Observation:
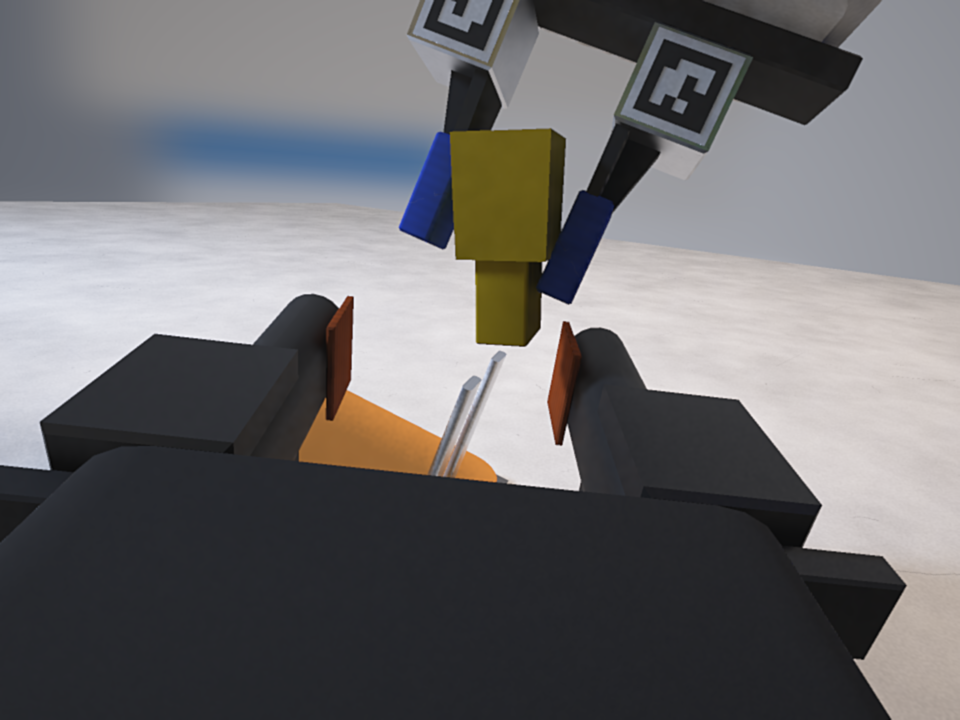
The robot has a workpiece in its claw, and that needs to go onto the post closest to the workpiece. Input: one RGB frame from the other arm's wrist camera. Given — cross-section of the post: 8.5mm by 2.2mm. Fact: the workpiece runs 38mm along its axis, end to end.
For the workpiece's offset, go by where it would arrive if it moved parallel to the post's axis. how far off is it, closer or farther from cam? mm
closer, 2 mm
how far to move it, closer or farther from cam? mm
farther, 2 mm
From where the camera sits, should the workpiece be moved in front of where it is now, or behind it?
behind
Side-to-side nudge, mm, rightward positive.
-4 mm
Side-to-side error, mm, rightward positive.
4 mm
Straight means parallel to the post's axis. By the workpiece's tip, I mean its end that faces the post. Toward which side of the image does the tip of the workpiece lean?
Right
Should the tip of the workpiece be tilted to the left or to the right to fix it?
The tip should be tilted to the left.
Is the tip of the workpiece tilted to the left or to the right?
The tip is tilted to the right.
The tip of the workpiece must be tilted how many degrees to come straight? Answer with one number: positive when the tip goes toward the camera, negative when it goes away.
-4°
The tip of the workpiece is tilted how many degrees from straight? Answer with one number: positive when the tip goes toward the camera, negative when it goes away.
+4°
